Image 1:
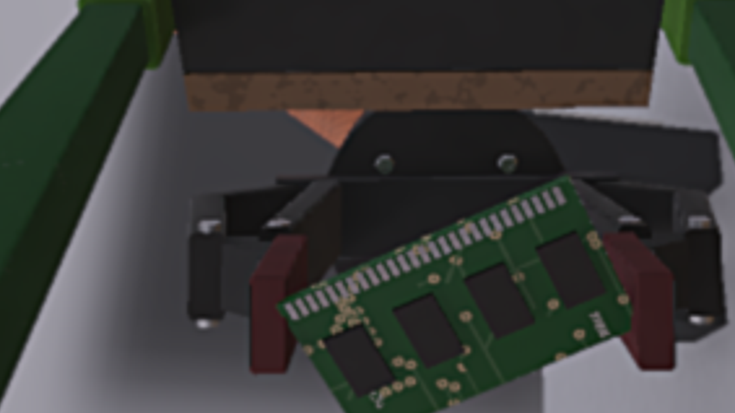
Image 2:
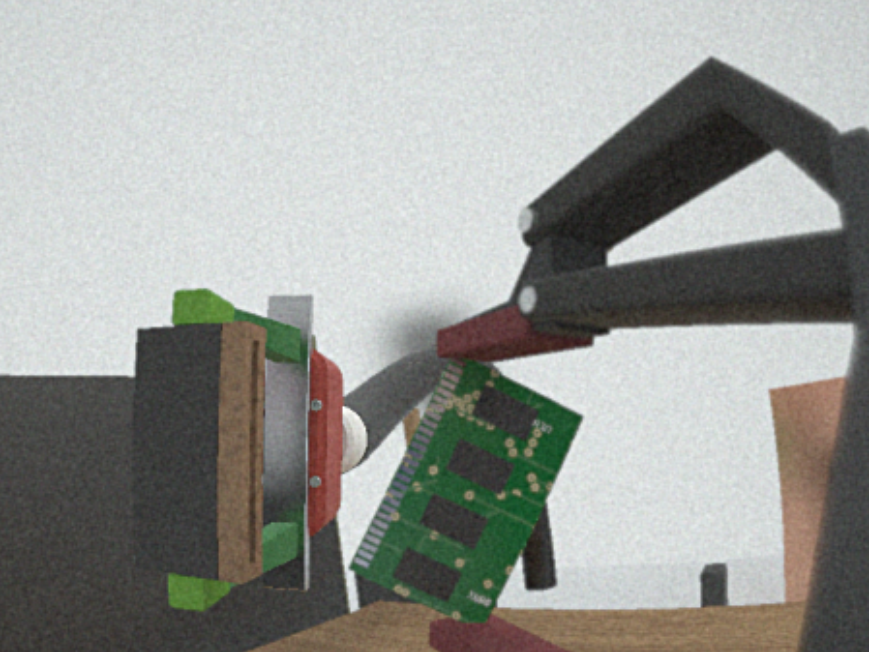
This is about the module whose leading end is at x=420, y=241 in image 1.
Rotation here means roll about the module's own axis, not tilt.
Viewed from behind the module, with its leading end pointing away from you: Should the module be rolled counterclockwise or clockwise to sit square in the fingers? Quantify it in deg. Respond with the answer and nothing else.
counterclockwise, 4°
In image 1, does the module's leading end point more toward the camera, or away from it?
toward
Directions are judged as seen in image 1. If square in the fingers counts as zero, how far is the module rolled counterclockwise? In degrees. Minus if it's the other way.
4
